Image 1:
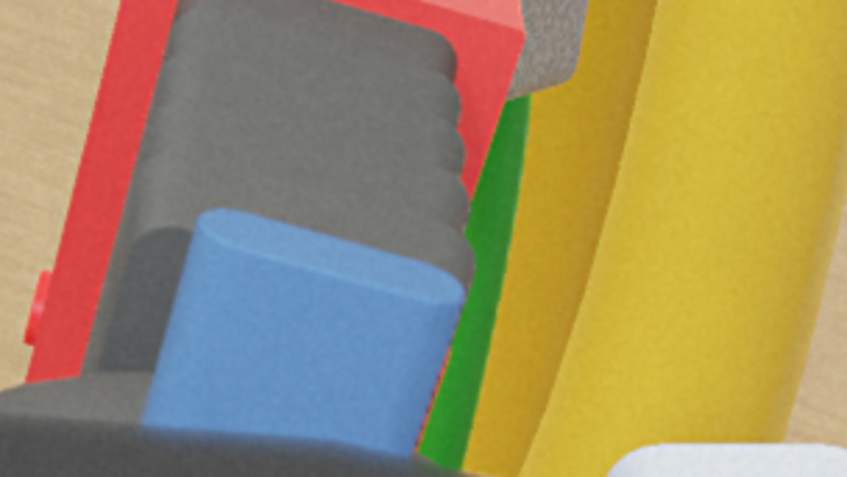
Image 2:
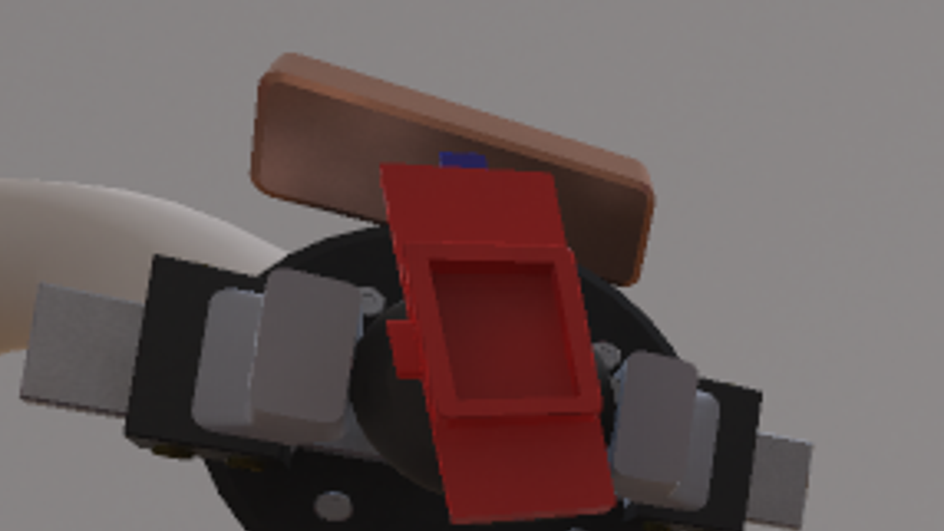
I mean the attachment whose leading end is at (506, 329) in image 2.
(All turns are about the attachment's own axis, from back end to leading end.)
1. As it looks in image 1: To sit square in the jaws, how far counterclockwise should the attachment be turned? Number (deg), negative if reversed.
16
